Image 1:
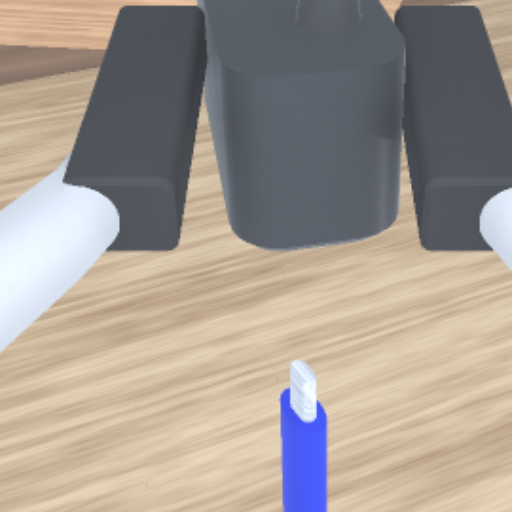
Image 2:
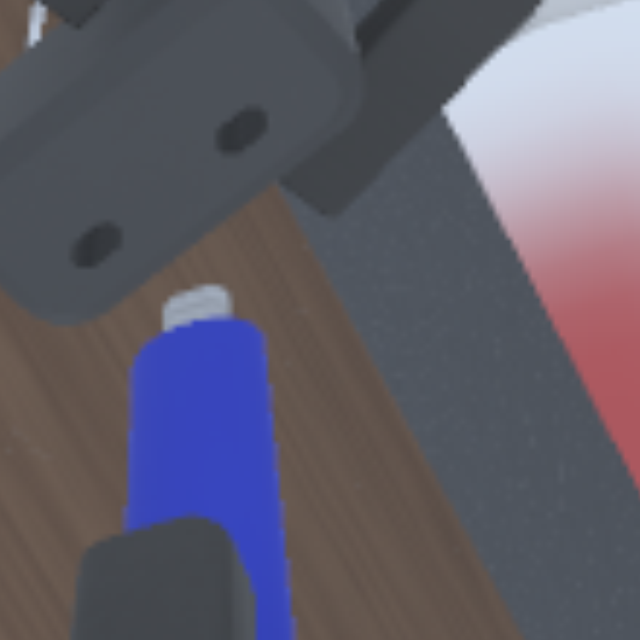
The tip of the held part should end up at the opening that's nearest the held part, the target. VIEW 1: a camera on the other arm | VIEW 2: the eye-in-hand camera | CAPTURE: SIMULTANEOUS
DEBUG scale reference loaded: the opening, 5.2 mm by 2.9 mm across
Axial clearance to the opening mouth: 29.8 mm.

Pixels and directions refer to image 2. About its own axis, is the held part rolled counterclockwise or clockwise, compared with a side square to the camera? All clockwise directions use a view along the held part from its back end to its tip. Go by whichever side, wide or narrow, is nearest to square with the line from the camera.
Counterclockwise
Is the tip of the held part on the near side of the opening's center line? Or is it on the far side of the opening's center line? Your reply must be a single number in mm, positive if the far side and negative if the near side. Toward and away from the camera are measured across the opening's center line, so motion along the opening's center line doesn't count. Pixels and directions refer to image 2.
-0.6
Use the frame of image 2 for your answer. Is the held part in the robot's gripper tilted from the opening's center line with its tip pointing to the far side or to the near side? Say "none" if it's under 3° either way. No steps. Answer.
none
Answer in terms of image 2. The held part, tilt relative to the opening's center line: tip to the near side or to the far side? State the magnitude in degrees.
1° to the far side
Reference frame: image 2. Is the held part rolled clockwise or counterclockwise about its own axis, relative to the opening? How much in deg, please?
22° clockwise
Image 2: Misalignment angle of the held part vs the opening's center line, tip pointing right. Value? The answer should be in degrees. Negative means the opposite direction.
-1
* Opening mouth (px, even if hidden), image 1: (328, 193)
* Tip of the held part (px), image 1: (302, 370)
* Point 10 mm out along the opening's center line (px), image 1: (328, 262)
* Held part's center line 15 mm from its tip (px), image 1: (303, 451)
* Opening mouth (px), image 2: (242, 131)
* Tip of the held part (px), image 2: (196, 304)
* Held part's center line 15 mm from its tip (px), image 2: (200, 423)
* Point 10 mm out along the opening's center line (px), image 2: (245, 183)
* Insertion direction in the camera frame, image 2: [0.01, -0.28, 0.96]
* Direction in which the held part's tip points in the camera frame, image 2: [0.00, -0.26, 0.97]
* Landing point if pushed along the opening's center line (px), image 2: (195, 126)
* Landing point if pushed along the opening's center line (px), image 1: (299, 183)
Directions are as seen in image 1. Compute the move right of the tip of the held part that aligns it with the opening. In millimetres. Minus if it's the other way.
+3.4
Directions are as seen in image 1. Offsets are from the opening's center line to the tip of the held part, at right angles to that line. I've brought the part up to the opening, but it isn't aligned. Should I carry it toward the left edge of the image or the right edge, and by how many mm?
The right edge, 3.4 mm
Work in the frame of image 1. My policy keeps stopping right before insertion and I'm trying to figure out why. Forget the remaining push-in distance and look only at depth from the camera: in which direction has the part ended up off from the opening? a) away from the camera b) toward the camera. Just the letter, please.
a
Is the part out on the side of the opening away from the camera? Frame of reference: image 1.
Yes
